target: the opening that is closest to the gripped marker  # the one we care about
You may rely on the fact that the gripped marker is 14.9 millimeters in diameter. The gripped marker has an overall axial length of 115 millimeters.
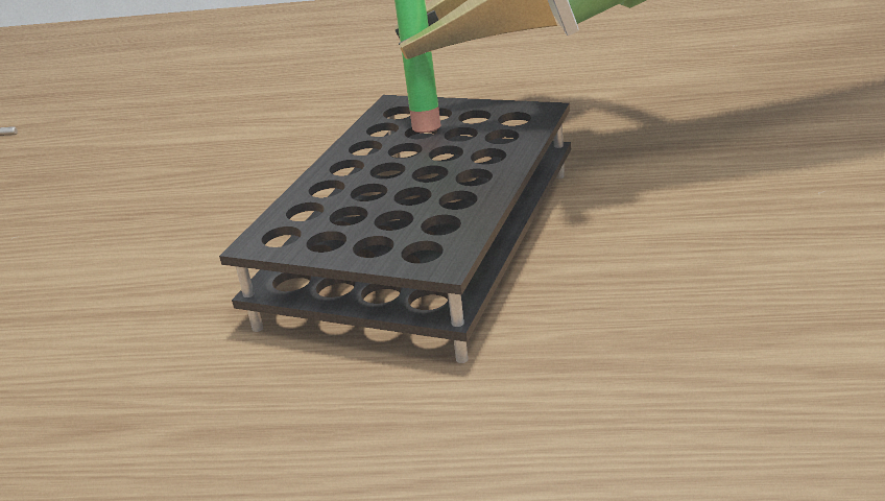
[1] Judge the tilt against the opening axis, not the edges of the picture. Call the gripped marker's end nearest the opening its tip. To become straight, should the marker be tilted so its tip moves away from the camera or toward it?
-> It should be tilted so its tip moves away from the camera.

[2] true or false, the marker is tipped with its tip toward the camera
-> true

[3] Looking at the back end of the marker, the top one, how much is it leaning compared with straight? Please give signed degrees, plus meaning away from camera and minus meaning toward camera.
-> +7°

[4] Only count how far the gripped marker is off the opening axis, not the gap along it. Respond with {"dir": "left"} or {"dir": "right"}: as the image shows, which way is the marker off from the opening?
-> {"dir": "right"}
